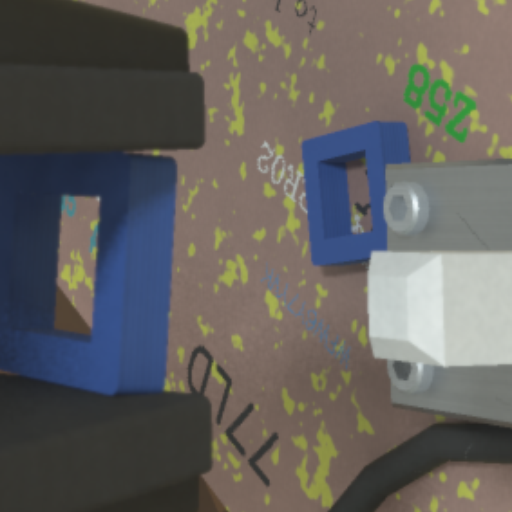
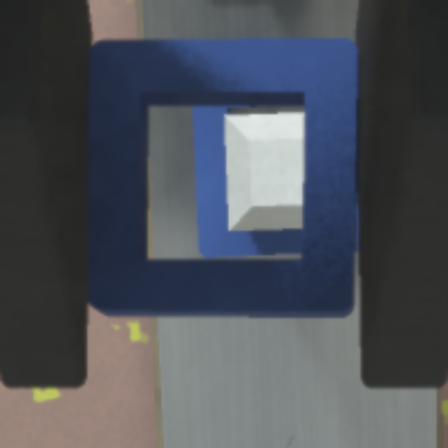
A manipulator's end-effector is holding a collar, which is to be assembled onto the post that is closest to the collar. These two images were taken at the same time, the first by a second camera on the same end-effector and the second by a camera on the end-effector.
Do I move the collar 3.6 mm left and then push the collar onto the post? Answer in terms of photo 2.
Not yet. That move goes the wrong way. Swing the collar's rear end 3° right and 11° down in the image, pivoting on its leading end. Roll it 2° counterclockwise, as seen from its rear end. Shift the collar 3.6 mm right. Then slide it straight on.
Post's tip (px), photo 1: (387, 307)
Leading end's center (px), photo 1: (99, 266)
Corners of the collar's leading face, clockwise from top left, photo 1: (40, 153), (181, 156), (167, 396), (26, 365)
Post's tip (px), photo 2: (282, 172)
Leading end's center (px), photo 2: (227, 187)
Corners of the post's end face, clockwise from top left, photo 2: (249, 140), (313, 137), (315, 203), (251, 206)
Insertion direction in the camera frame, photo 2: [0.03, -0.26, 0.96]
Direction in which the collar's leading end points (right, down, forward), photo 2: [0.09, -0.08, 0.99]
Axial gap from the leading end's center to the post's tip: 27.2 mm
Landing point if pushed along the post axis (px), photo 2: (238, 175)
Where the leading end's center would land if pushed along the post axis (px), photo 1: (385, 264)
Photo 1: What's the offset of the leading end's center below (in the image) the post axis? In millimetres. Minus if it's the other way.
-3.6
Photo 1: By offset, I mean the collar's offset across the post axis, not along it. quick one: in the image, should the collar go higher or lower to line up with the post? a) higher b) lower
b
